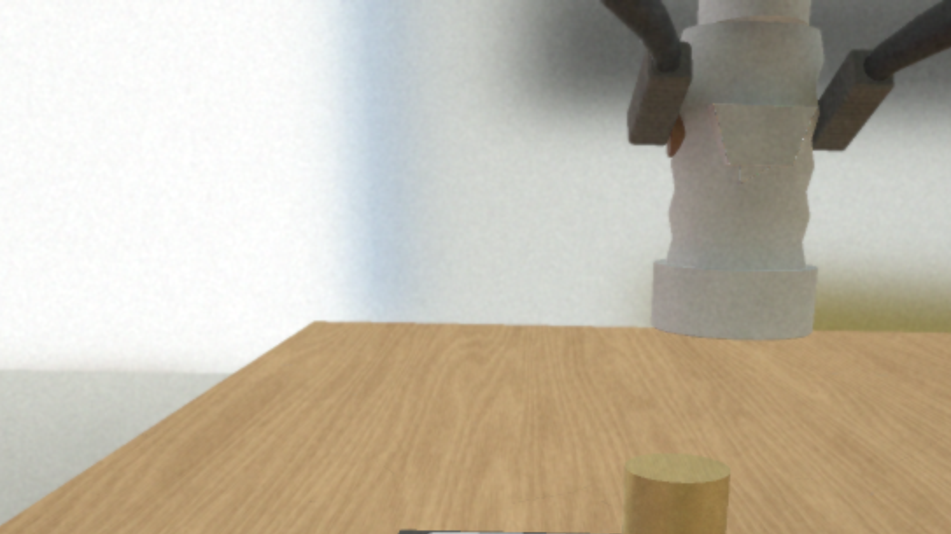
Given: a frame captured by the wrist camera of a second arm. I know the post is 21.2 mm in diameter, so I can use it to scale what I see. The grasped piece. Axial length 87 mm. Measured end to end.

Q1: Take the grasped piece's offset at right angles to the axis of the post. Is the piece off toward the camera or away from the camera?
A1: toward the camera
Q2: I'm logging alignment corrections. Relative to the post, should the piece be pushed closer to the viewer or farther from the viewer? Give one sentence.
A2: It should be pushed farther from the viewer.
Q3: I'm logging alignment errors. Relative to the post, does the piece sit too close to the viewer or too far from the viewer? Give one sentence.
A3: It sits too close to the viewer.
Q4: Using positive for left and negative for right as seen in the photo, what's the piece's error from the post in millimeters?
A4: -8.5 mm
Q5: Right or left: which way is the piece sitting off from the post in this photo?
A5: right
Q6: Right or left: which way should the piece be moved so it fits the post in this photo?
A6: left
